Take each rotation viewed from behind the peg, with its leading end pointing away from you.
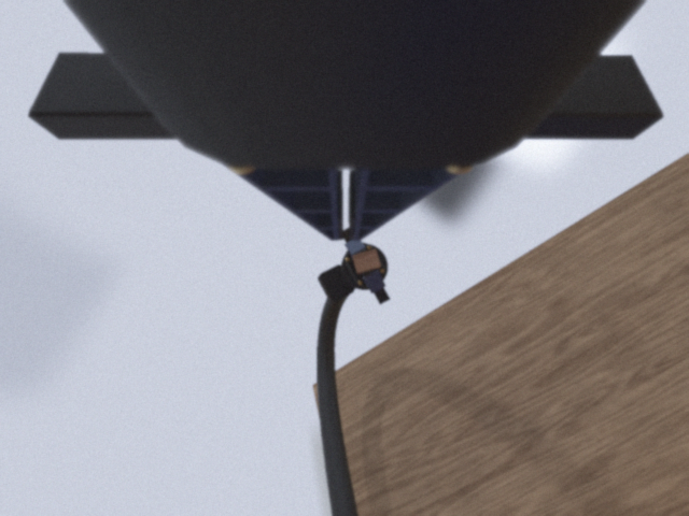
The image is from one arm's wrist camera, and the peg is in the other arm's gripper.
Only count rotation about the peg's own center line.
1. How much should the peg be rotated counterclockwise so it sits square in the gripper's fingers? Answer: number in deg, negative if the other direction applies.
-13
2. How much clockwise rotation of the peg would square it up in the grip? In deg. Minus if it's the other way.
13
